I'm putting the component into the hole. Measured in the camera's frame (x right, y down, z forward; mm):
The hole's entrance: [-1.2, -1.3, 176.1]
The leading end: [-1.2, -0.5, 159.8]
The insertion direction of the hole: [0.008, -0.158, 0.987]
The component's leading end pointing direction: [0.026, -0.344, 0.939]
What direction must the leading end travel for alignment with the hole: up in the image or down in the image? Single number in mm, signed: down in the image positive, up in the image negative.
1.7
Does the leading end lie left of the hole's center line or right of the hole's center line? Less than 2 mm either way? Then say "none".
none
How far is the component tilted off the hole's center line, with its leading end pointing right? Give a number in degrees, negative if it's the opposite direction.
1
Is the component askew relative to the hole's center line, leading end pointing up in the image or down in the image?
Up
